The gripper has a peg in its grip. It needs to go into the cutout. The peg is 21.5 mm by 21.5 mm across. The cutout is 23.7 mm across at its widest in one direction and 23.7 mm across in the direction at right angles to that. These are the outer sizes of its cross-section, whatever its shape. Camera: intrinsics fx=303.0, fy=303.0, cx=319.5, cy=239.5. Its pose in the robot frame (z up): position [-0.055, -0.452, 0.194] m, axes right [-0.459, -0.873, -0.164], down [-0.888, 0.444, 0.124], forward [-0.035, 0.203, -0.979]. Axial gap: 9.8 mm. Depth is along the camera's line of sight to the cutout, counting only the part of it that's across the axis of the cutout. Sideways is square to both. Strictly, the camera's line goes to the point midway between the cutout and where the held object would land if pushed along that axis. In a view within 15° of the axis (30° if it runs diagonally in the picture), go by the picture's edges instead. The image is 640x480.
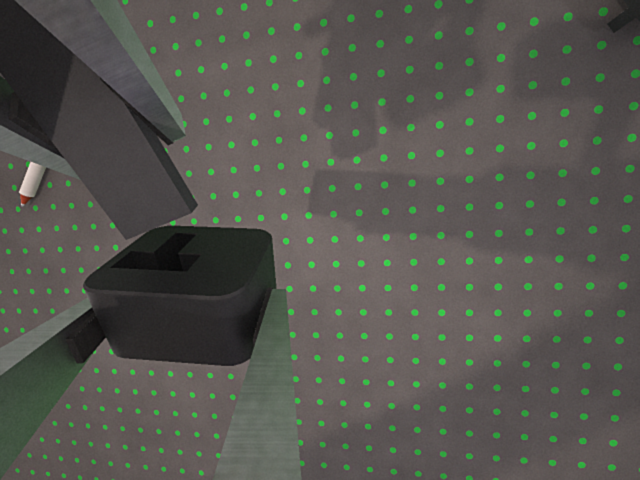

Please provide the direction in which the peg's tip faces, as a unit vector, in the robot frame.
[-0.92, 0.15, -0.37]
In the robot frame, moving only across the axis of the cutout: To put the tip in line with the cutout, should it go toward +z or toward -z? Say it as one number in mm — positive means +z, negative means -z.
5.6
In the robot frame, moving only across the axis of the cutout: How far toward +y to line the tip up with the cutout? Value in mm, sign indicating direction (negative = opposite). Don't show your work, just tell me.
0.3
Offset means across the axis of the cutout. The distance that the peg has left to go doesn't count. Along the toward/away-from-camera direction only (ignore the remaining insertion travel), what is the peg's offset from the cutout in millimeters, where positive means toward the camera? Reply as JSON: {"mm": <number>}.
{"mm": -5.2}
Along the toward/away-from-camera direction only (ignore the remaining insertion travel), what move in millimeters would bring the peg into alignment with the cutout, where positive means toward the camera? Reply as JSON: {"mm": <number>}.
{"mm": 5.2}
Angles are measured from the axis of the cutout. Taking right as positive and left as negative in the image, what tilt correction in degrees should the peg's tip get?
-17.3°
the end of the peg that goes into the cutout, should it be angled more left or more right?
left
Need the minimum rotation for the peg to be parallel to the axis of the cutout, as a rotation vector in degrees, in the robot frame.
[7, -2, -19]
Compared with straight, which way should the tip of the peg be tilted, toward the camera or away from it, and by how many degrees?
Away from the camera, 11.2°
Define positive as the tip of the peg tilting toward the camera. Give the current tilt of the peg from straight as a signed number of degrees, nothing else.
11.2
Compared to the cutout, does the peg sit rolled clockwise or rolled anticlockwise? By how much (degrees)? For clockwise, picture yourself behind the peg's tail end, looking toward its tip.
Anticlockwise, 12.4 degrees
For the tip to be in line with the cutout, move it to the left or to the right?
Left
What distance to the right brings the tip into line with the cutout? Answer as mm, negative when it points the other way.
-3.1
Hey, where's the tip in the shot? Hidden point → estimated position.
[170, 214]
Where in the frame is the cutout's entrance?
[169, 249]
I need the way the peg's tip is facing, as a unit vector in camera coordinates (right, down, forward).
[0.35, 0.83, 0.43]
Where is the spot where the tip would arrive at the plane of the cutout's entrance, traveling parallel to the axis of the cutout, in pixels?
[177, 240]
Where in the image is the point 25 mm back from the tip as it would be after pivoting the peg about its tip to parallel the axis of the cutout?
[150, 134]
